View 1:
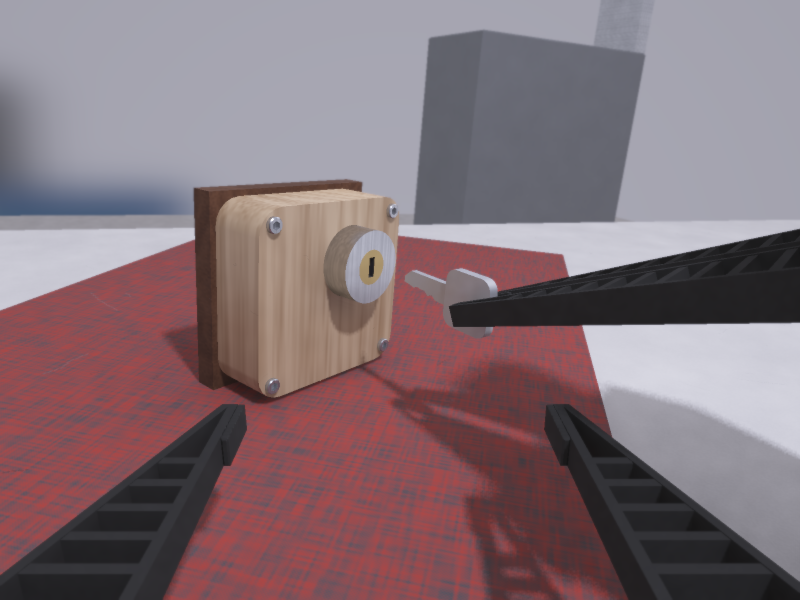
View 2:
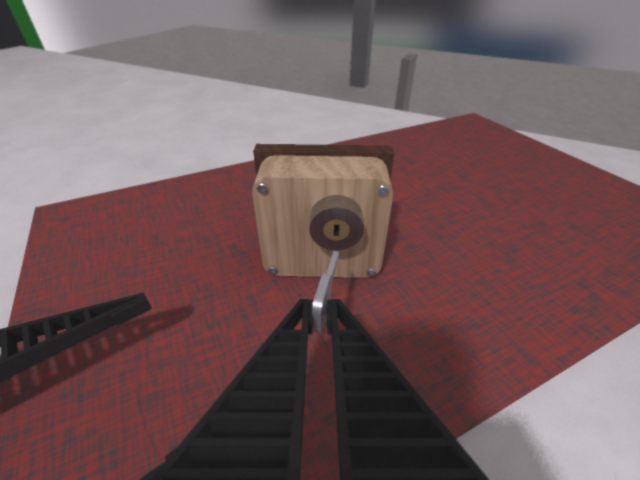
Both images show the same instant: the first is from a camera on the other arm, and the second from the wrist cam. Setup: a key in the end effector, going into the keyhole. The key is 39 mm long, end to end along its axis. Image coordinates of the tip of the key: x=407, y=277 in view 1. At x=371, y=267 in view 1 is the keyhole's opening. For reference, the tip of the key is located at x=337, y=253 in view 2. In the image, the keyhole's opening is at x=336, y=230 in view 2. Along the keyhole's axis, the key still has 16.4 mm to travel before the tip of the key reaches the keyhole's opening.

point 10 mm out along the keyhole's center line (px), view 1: x=393, y=273
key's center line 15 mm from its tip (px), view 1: x=437, y=289
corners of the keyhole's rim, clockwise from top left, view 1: x=369, y=257, x=374, y=256, x=373, y=276, x=368, y=277
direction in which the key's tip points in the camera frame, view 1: [-0.62, -0.29, 0.73]
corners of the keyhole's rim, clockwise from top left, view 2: x=333, y=224, x=339, y=224, x=339, y=236, x=333, y=235
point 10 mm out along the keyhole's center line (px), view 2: x=336, y=243
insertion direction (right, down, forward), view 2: [0.03, -0.65, 0.76]
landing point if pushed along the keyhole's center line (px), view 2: x=336, y=230
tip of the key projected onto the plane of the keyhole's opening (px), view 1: x=371, y=267
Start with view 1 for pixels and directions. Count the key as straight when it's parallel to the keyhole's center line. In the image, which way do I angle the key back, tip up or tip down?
Tip down
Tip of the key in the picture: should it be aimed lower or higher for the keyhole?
lower
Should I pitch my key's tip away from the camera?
No.
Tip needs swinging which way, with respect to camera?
Toward the camera.
